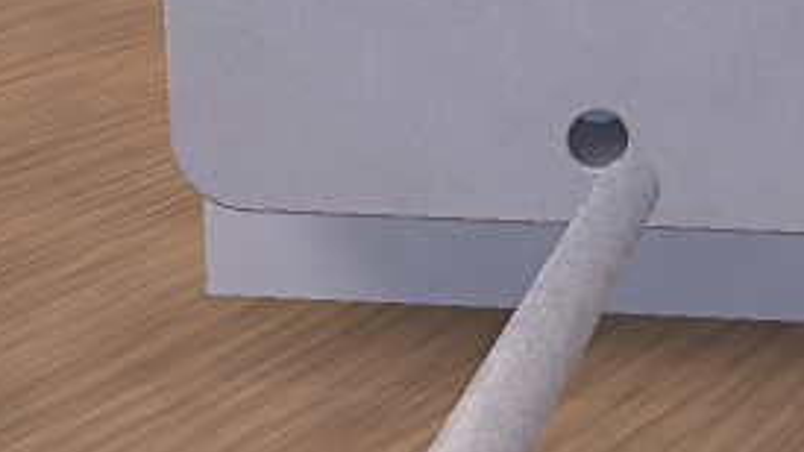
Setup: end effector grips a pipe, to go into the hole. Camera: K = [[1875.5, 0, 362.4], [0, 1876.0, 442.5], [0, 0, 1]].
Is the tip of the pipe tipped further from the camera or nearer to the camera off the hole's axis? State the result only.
Further

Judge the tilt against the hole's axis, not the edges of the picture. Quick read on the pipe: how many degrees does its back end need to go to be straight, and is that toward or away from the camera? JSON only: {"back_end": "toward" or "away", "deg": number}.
{"back_end": "away", "deg": 4}

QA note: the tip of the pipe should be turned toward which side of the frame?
Left

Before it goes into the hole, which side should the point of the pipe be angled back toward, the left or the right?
It should be angled back toward the left.

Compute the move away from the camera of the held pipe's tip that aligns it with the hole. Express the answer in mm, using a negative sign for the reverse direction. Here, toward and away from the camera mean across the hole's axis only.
0

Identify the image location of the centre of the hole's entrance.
(598, 141)

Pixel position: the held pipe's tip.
(629, 188)

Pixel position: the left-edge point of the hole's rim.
(567, 141)

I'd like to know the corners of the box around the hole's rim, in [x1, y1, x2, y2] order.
[567, 111, 628, 170]

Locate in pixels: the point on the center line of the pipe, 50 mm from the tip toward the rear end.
(545, 337)

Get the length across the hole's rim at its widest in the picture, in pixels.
61 px

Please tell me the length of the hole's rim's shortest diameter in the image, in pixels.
58 px

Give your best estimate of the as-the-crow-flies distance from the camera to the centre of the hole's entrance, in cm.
23.4 cm

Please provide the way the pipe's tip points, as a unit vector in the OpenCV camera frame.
[0.28, -0.39, 0.88]

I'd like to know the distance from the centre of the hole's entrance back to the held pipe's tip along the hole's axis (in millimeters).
19 mm

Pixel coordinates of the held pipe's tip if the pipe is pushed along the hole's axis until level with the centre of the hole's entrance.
(628, 137)

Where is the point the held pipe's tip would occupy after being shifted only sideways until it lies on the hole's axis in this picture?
(597, 192)
